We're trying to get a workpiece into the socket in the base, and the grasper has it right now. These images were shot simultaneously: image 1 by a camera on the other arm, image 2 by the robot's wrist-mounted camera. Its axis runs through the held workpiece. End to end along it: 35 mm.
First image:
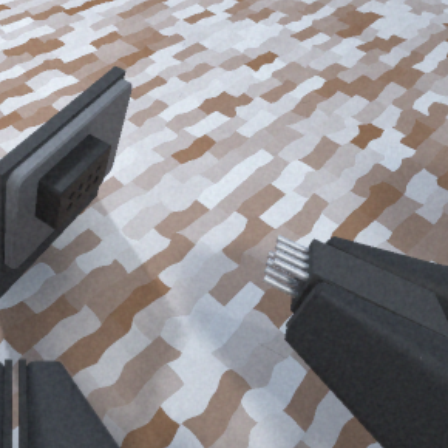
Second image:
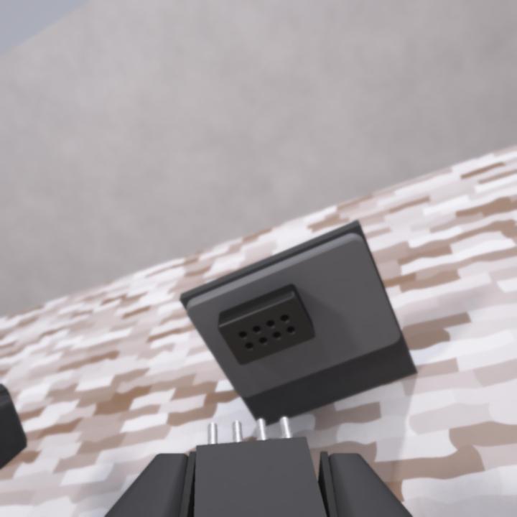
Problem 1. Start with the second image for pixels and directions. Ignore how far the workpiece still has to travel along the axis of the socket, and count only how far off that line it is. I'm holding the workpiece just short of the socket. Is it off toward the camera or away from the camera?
It's off toward the camera.
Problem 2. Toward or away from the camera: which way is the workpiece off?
Toward the camera
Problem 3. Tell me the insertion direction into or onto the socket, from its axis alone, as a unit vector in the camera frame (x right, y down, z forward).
[-0.02, -0.44, 0.90]
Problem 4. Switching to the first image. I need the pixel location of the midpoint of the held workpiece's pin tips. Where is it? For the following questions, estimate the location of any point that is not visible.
[271, 257]
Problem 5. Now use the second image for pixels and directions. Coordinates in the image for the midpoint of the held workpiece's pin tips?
[248, 432]
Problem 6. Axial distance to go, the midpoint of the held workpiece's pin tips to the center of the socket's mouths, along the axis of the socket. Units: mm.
54.4 mm
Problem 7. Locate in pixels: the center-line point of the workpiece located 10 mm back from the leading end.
[252, 471]
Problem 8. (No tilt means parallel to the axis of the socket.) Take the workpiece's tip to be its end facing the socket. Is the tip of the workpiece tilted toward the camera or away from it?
away
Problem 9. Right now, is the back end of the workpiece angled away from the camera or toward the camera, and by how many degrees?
Toward the camera, 2 degrees
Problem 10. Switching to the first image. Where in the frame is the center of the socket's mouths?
[84, 187]
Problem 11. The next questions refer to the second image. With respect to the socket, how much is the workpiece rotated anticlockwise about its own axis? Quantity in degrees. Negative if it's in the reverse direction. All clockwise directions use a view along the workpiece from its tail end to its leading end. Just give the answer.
-25
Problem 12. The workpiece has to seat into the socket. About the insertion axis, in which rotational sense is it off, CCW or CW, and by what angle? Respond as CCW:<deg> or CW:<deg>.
CW:25
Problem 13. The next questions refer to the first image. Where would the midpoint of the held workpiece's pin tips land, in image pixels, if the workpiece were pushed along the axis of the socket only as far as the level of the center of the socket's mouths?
[90, 156]
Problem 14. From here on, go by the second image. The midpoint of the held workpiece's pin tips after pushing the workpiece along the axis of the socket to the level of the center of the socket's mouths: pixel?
[248, 299]
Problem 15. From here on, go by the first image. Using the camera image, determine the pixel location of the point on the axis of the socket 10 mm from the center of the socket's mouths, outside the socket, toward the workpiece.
[110, 203]
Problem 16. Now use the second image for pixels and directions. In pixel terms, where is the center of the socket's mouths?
[266, 332]
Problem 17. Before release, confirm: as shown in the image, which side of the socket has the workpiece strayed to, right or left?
Left
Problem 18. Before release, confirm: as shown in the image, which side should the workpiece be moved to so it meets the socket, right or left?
Right
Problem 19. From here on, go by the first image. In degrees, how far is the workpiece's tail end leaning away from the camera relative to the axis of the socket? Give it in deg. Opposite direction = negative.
+3
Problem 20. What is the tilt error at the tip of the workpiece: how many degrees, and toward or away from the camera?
3° toward the camera
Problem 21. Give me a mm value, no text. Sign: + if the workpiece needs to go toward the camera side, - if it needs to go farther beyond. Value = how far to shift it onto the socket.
-11.0
